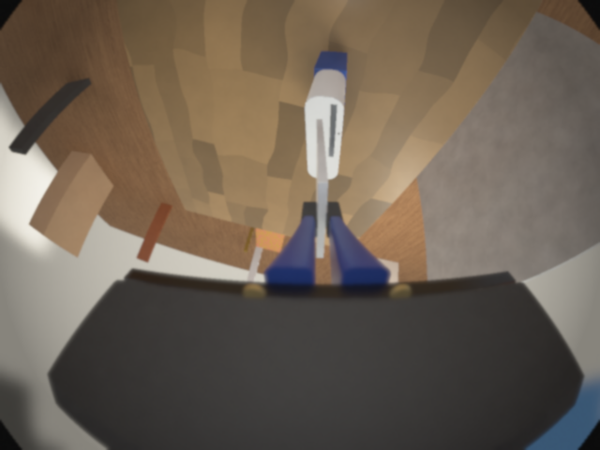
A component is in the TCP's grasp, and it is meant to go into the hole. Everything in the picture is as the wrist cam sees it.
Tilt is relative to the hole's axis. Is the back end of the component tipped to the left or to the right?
right
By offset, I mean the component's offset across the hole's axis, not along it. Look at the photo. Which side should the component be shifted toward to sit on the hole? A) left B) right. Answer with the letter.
B
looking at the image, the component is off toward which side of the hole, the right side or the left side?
the left side
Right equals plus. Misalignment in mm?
-7.8 mm
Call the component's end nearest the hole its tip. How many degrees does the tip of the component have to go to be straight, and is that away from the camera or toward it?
14°, toward the camera
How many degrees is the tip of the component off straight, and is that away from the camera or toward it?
14°, away from the camera
